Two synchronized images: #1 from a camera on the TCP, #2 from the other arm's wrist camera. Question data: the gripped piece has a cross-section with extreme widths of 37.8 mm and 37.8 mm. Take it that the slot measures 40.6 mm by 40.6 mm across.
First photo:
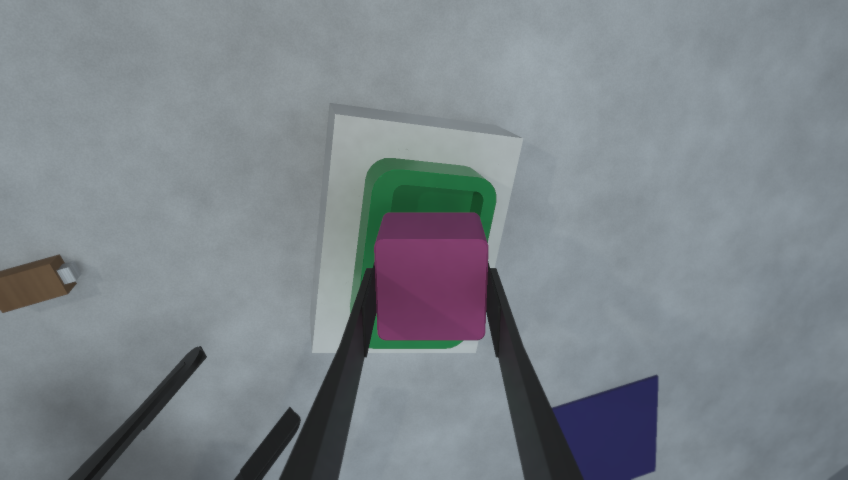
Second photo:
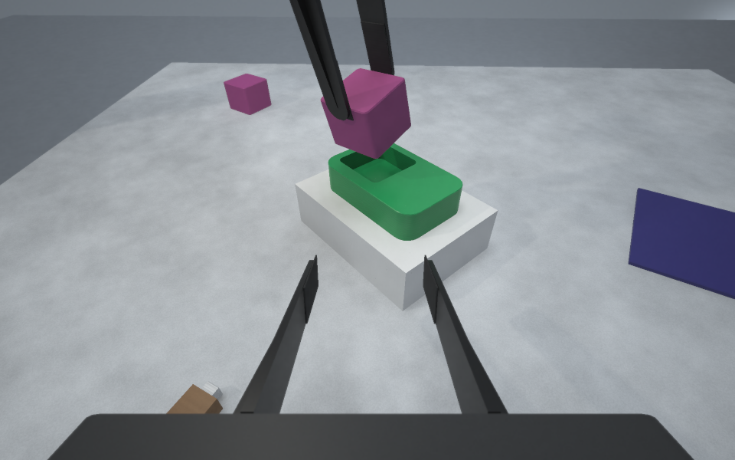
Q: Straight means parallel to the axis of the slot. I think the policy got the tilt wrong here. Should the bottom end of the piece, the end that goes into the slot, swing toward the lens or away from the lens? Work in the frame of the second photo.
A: toward

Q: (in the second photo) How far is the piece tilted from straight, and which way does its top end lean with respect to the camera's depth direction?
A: 9.1 degrees, top end toward the camera

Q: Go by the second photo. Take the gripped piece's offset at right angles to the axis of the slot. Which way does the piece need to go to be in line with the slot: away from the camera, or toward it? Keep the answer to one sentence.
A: It needs to go away from the camera.

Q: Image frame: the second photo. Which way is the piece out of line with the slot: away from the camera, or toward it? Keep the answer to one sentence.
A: It is out of line toward the camera.

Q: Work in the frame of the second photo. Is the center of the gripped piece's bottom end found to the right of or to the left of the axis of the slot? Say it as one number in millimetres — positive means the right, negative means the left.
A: -3.4

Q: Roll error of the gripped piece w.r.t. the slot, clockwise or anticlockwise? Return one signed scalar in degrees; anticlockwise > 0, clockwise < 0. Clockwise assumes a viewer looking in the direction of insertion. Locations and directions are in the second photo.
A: 9.1

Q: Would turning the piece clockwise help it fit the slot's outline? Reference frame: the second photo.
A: Yes.

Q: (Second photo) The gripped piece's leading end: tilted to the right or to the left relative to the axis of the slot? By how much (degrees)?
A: Right, 11.2°
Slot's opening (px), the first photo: (433, 232)
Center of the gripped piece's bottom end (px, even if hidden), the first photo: (431, 257)
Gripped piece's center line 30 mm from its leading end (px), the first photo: (431, 289)
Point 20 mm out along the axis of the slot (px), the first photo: (445, 250)
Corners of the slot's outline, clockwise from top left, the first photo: (394, 183), (485, 192), (468, 276), (381, 272)
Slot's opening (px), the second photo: (377, 160)
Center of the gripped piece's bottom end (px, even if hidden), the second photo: (372, 134)
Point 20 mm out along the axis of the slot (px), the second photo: (378, 134)
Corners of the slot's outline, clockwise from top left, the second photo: (337, 159), (380, 141), (418, 162), (374, 184)
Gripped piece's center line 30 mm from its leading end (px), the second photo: (362, 92)
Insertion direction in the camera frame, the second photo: [0.01, 0.74, 0.68]
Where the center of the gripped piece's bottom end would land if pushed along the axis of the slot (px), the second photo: (372, 165)
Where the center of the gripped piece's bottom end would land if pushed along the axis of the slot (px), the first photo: (418, 236)
